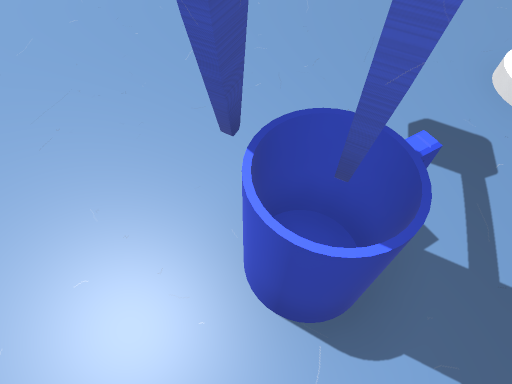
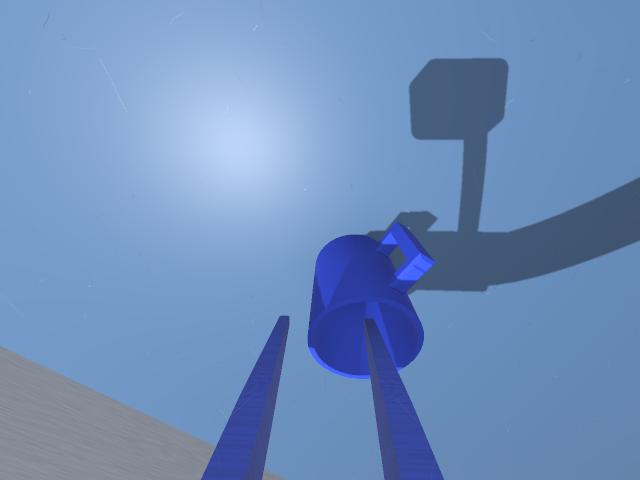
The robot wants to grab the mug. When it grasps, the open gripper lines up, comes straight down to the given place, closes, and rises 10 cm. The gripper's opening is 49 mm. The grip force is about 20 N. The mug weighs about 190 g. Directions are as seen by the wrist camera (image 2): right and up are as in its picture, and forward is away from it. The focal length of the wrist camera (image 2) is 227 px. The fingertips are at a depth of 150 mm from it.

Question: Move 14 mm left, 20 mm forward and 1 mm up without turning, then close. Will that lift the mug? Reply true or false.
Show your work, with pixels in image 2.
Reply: Open fingertips: (274, 307) and (340, 309)
Their height above the table: 57 mm
Way in: clear.
The fingers overlap it by 28 mm from their tips.
Width at the pads: 5 mm
Once gripped, the pads press on it about 5° from head-on.
Weight: about 190 g
Center of mass: (361, 287), 38 mm horizontally from the middle of where it's gripped
The pads can hold that.
Answer: true
